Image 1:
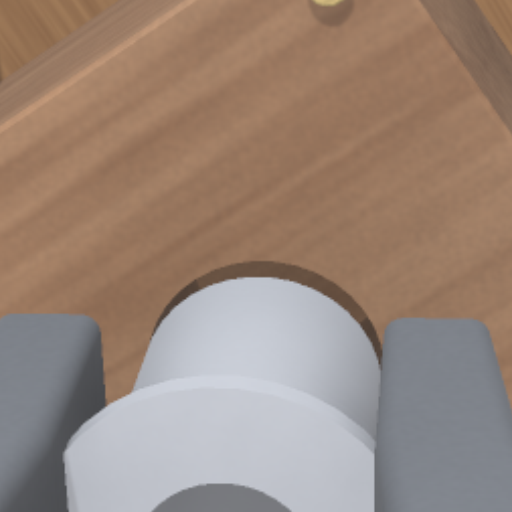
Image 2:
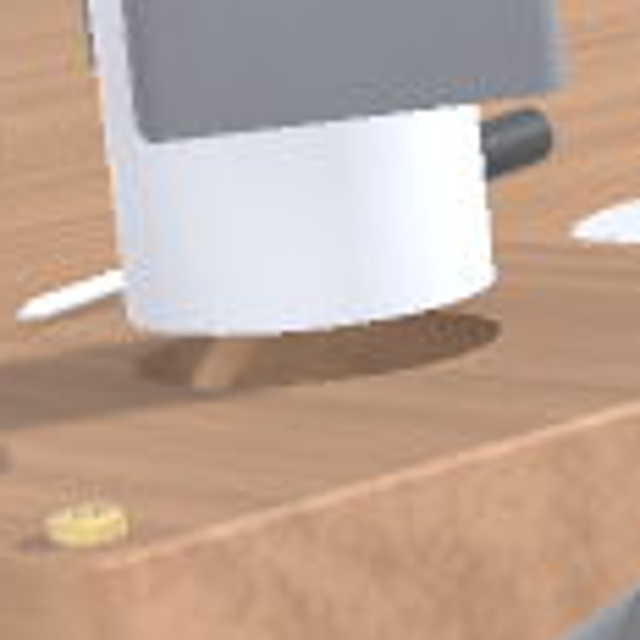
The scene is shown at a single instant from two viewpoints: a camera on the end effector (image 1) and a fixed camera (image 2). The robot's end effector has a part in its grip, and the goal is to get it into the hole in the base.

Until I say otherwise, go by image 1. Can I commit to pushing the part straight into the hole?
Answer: Yes. It's lined up and straight, so slide it straight in.
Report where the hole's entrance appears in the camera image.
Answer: (266, 369)
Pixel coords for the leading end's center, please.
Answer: (262, 386)
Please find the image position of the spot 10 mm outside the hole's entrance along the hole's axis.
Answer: (254, 421)
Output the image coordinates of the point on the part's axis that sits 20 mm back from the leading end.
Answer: (237, 502)
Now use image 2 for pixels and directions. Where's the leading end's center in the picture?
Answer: (310, 296)
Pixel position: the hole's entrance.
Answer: (316, 347)
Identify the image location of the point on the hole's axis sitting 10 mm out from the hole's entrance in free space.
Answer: (298, 183)
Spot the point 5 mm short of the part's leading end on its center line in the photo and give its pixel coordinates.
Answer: (301, 213)
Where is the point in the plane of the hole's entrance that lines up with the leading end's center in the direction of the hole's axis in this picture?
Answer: (315, 347)
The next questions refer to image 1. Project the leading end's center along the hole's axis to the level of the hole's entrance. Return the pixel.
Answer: (265, 370)
